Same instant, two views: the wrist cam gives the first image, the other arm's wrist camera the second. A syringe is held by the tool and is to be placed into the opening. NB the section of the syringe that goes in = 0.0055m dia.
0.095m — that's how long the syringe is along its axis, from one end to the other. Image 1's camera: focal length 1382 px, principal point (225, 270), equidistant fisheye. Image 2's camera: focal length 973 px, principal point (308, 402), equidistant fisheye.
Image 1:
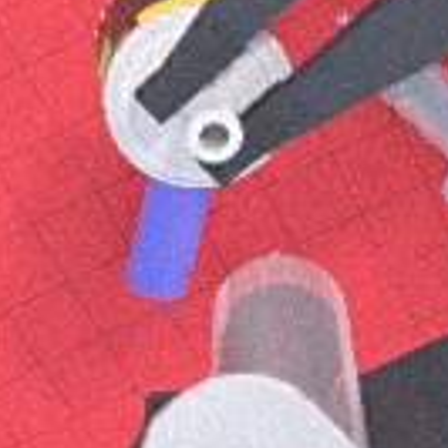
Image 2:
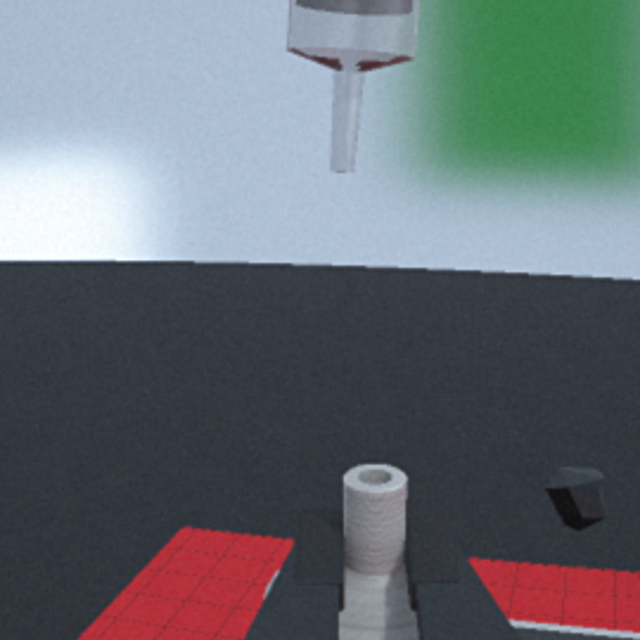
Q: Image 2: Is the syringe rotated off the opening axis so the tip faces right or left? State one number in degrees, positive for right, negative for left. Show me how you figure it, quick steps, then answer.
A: Tip at (341, 172)
20 mm back along its center line: (349, 61)
If it were straight, that would be at (340, 61)
The difference has a component of 9.5 px right
At about 5.7 px/mm, that's 9.5 / 5.7 = 1.7 mm
Its back end leans asin(1.7 / 20) = 5° that way, so its tip points left
=> -5
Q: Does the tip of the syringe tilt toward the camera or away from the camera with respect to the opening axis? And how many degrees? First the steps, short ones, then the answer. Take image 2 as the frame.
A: If it were straight, the syringe would be seen about 82° from end-on
It's seen about 88° from end-on
Its back end leans 88 - 82 = 6° away from the camera, so its tip points toward the camera
=> 6° toward
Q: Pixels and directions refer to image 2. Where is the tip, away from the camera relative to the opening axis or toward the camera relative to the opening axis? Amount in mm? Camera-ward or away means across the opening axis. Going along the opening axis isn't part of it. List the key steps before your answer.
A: Image 2: tip at (341, 172), opening at (375, 476)
Image 1: tip at (276, 263), opening at (214, 136)
Let g be the gap along the axis, d the offset away from image 2's camera, and s the offset to the right in image 2
s ≈ -6.1 mm
In image 2 it looks 53.8 mm out along the axis: 0.9 g + 0.44 d + 0.01 s = 53.8
In image 1 it looks 2.5 mm across the axis (right is positive): -0.93 d - 0.36 s = 2.5
Solving: g = 60.0 mm, d = -0.3 mm
=> 0.3 mm toward
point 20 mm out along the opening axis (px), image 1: (226, 167)
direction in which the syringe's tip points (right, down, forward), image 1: [0.01, -0.42, 0.91]
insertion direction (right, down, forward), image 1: [-0.13, -0.42, 0.90]
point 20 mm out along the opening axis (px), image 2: (375, 382)
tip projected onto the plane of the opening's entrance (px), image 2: (344, 477)
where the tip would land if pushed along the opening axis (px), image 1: (233, 154)
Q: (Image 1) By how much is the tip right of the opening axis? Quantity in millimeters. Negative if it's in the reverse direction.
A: +2.5
